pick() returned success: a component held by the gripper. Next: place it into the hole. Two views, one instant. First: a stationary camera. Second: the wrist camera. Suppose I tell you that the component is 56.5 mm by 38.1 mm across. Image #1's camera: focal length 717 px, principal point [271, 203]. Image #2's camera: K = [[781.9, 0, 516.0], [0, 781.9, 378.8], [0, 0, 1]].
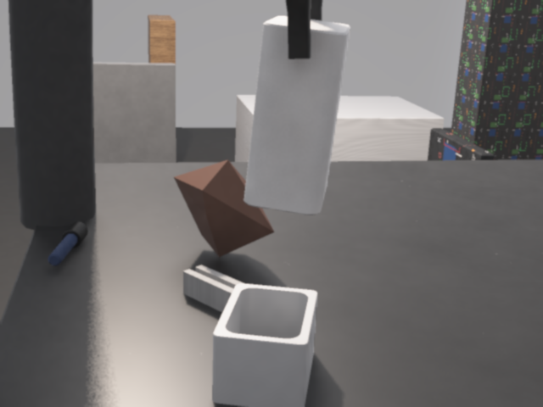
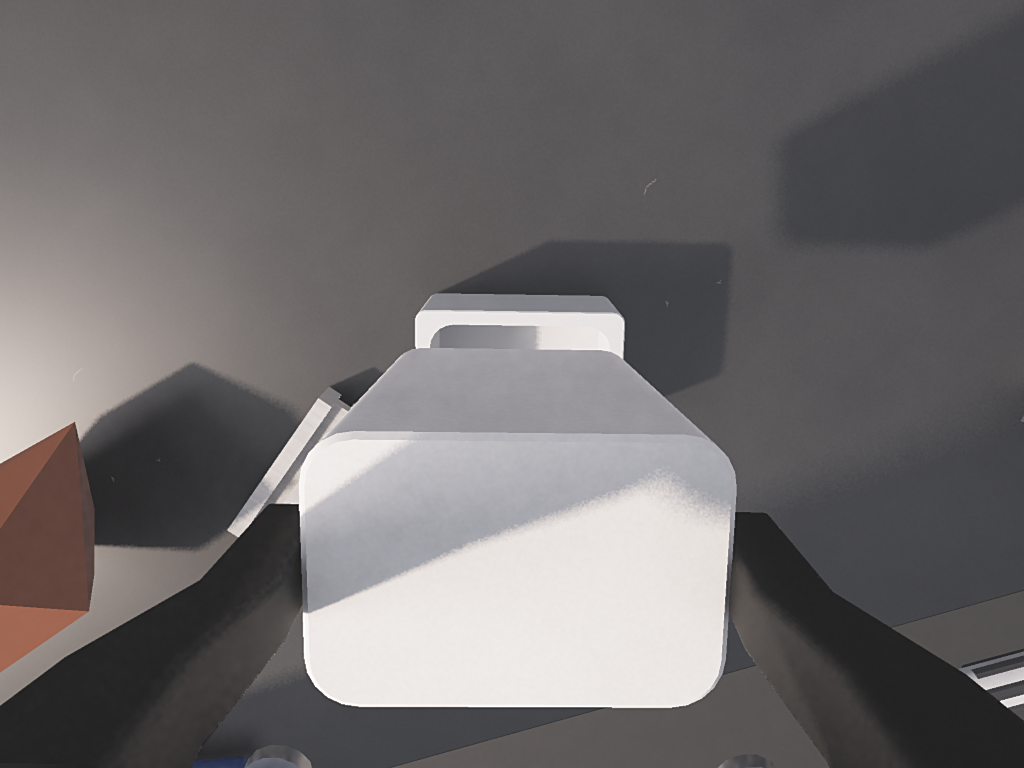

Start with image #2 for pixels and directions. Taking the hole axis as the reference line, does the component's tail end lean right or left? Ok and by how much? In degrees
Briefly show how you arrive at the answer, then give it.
Tip at [510, 427]
50 mm back along its center line: [513, 491]
If it were straight, that would be at [509, 512]
The difference has a component of 4.3 px right
At about 5.65 px/mm, that's 4.3 / 5.65 = 0.8 mm
Its tail end leans asin(0.8 / 50) = 1° that way, so its tip points left
Answer: Right, 1 deg
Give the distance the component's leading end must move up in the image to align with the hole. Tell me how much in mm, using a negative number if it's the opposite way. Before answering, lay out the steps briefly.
Tip at [510, 427], hole at [519, 385]
Gap along the axis ≈ 66.3 mm
Pushed straight in, it lands at [511, 365]
Its miss has a component of 20.2 px up in the image
Scale that way ≈ 3.01 px/mm
Offset = 20.2 / 3.01 = 6.7 mm
Answer: -6.7
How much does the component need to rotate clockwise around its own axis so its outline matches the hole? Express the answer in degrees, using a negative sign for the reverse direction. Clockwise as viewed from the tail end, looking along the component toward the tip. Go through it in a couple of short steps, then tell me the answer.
Across its tip, its midline runs from [396, 426] to [624, 428]
Matched to the hole, that would run from [396, 426] to [624, 428]
So it's rolled about 0°
Answer: 0
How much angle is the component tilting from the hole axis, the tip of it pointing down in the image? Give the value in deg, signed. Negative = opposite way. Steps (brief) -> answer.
Tip at [510, 427]
50 mm back along its center line: [513, 491]
If it were straight, that would be at [509, 512]
The difference has a component of 21.0 px up in the image
At about 5.26 px/mm, that's 21.0 / 5.26 = 4.0 mm
Its tail end leans asin(4.0 / 50) = 5° that way, so its tip points down in the image
Answer: +5
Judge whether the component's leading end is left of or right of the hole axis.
Left
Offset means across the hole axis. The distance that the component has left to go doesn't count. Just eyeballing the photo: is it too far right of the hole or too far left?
It's too far left.
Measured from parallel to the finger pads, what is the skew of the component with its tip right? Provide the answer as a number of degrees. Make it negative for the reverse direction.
-1
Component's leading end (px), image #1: [287, 194]
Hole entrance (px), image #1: [268, 311]
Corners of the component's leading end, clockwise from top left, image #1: [261, 174], [325, 184], [317, 216], [243, 205]
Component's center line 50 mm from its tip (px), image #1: [299, 98]
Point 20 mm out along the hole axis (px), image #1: [270, 277]
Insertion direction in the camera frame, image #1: [-0.04, 0.95, 0.30]
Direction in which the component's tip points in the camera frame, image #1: [-0.12, 0.94, 0.32]
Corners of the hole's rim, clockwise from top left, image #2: [429, 324], [611, 326], [605, 444], [430, 441]
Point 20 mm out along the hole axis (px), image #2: [519, 402]
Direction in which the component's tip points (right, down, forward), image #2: [-0.02, -0.16, 0.99]
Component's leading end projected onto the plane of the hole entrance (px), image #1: [281, 310]
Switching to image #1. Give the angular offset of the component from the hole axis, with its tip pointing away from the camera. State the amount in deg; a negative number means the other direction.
+1
